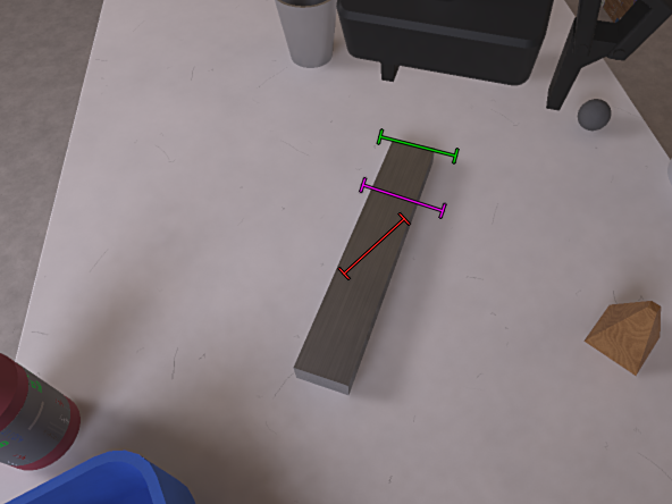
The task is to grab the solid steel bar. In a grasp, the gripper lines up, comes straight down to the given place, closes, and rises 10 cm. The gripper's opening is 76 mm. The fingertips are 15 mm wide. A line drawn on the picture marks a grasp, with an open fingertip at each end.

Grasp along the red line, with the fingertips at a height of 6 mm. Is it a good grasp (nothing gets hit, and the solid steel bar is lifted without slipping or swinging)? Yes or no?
No
